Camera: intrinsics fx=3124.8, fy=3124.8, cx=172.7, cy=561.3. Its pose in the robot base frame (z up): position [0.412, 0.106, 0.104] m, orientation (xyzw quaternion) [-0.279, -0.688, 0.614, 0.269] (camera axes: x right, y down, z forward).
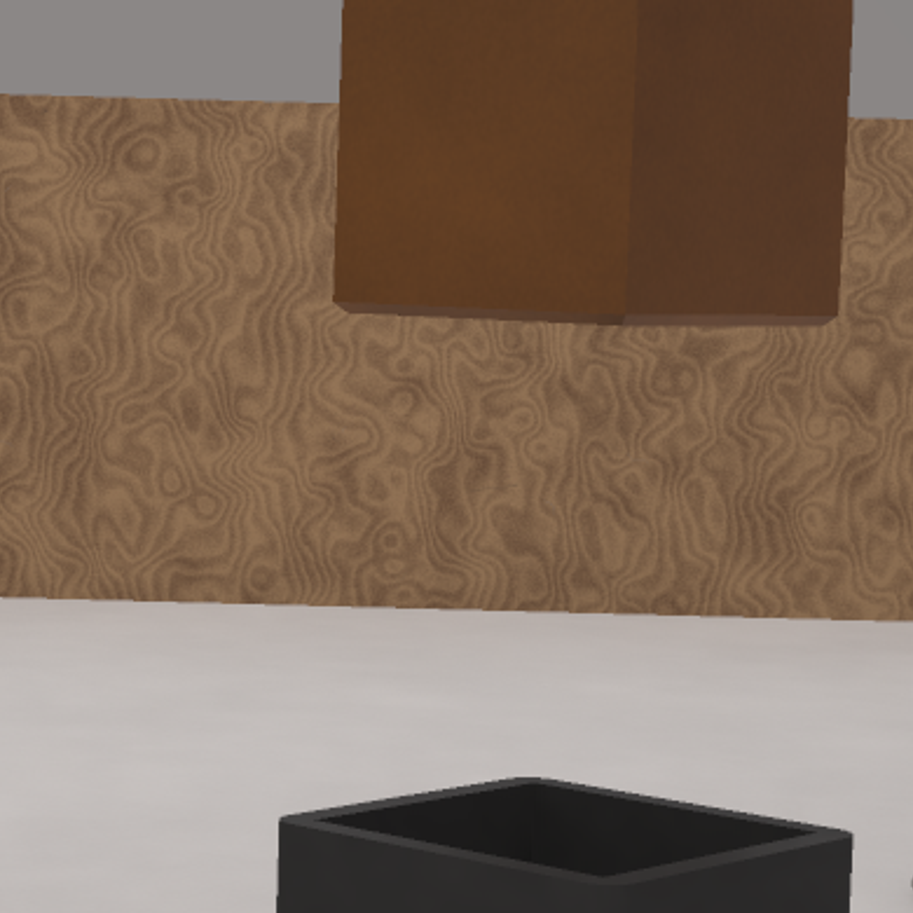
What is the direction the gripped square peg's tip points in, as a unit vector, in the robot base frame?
[0.00, 0.00, -1.00]

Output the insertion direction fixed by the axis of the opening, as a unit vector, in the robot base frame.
[0.00, 0.00, -1.00]

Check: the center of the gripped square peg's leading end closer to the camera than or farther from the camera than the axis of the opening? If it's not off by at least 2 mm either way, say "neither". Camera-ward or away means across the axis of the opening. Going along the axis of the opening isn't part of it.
neither

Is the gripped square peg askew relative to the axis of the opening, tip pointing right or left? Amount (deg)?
0.0 deg

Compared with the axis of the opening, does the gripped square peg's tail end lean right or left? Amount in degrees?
0.0 deg

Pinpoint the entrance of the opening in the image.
(566, 826)

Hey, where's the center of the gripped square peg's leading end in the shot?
(585, 319)

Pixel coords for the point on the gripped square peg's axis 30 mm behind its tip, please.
(596, 48)

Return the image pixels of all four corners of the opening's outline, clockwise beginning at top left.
(313, 819), (534, 782), (818, 832), (603, 877)

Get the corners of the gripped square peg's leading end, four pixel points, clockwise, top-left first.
(347, 313), (553, 314), (822, 326), (622, 326)

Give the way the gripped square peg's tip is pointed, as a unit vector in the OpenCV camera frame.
[-0.03, 0.99, 0.10]

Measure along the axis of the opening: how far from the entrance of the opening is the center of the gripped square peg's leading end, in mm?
57.4 mm

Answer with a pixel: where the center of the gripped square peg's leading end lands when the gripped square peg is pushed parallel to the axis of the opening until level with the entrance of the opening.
(564, 826)
